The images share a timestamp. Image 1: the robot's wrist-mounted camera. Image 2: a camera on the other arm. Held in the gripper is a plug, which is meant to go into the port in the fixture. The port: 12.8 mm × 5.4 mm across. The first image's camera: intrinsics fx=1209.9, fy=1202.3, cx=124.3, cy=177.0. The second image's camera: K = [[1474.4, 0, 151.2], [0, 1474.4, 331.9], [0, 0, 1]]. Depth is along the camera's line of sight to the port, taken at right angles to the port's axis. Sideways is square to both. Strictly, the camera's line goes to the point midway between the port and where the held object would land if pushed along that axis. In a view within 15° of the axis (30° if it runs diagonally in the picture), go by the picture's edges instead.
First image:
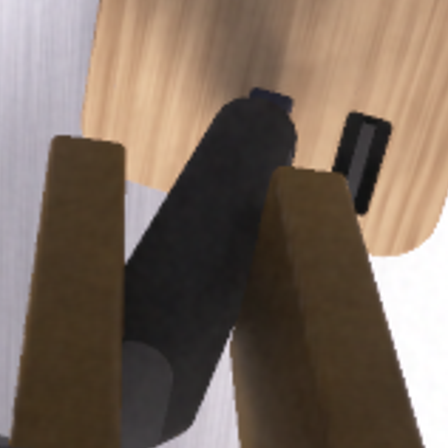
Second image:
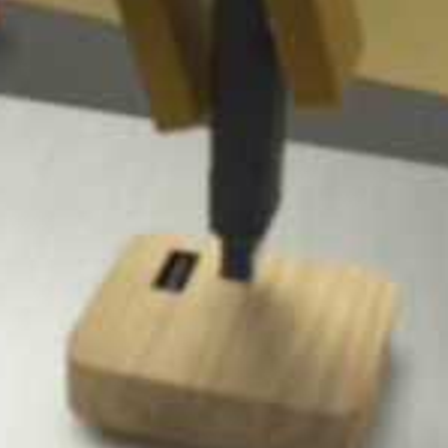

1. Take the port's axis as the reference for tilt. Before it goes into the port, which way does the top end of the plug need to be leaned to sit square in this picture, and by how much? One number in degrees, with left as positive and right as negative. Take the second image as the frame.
-1.9°
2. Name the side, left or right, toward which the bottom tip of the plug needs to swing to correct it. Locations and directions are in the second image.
left
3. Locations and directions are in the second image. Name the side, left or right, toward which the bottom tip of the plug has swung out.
right
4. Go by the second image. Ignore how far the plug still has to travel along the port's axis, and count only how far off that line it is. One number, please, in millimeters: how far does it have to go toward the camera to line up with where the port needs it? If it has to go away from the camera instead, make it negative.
-4.2 mm
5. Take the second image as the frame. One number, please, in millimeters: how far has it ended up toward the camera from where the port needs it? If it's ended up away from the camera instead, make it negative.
+4.2 mm
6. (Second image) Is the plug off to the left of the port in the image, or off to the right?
It's off to the right.
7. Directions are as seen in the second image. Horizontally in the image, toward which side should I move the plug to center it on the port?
The left.
